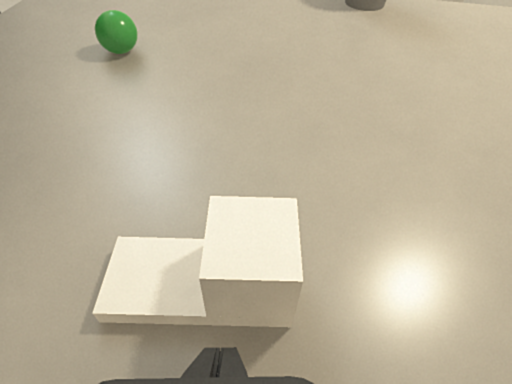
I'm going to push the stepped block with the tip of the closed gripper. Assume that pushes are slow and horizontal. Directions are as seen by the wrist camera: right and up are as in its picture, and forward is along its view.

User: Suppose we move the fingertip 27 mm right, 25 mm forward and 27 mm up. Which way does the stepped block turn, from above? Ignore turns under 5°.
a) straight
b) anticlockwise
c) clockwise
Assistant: b

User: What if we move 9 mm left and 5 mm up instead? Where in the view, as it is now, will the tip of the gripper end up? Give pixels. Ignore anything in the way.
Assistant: (198, 342)

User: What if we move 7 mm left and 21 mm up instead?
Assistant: (203, 304)

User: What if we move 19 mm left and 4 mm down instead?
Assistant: (175, 363)

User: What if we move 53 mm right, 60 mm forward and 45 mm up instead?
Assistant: (320, 231)

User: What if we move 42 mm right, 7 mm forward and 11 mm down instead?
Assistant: (317, 372)

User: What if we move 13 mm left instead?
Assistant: (190, 354)
